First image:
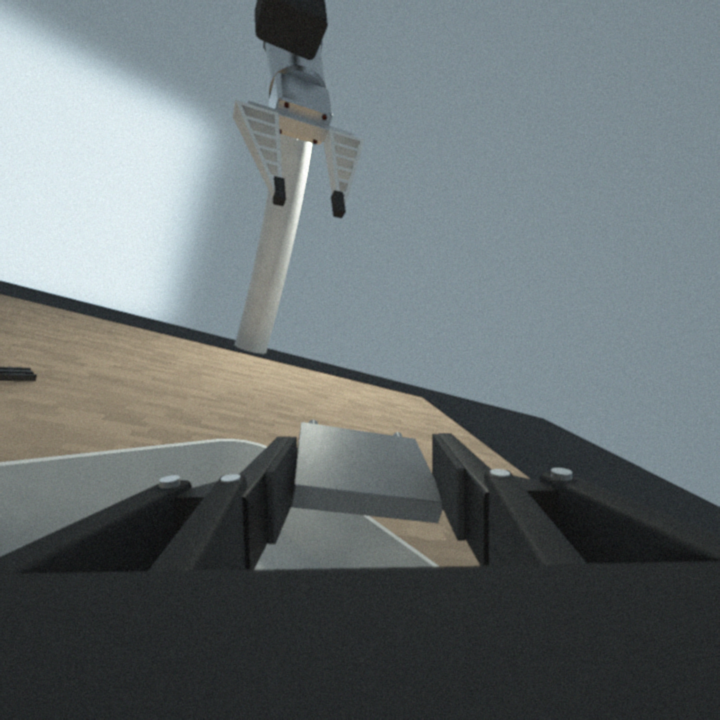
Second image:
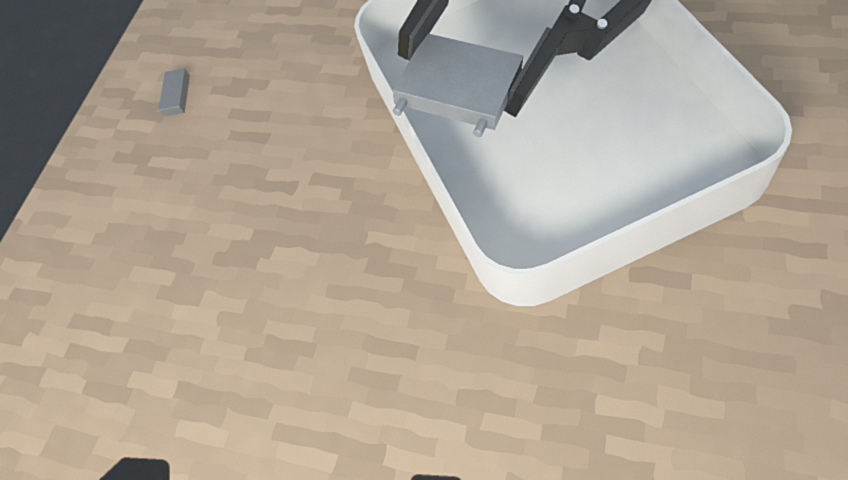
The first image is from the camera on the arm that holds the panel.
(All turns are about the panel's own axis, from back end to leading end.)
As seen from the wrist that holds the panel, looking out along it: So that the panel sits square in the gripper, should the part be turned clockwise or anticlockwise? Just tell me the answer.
anticlockwise
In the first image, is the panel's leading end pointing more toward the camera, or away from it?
away
